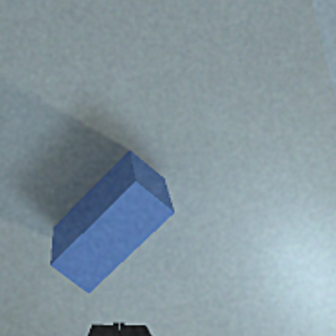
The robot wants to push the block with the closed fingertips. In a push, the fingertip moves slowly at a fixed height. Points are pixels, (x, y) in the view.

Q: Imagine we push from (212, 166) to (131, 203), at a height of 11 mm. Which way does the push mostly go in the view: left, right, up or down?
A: left

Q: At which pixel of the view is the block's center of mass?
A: (109, 220)

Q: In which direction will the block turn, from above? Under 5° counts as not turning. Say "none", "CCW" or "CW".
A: none
